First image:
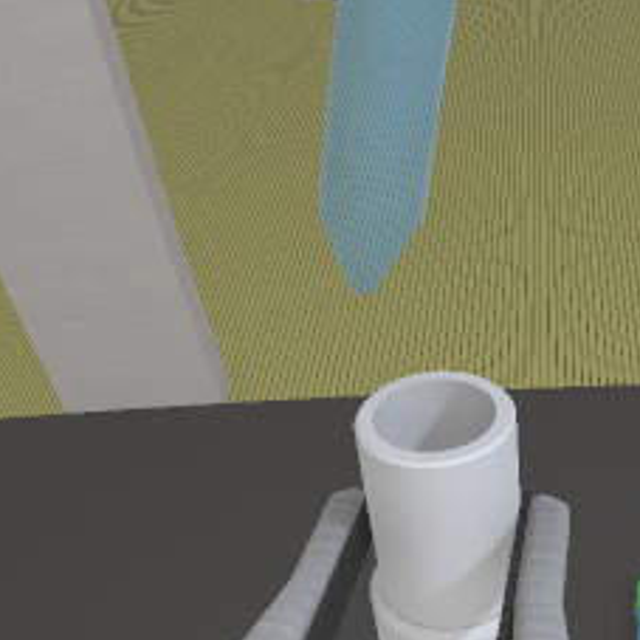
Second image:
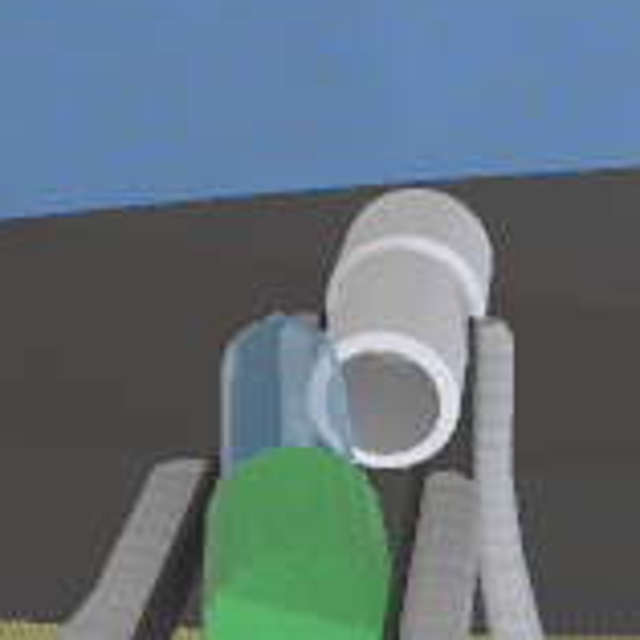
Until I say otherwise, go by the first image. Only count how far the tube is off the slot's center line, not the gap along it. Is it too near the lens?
No
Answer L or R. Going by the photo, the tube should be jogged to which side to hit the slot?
R
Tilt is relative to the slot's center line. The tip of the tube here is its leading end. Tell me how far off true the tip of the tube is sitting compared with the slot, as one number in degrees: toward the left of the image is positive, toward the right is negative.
12°
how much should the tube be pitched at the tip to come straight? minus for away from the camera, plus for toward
+3°
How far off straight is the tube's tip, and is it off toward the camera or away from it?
3°, away from the camera
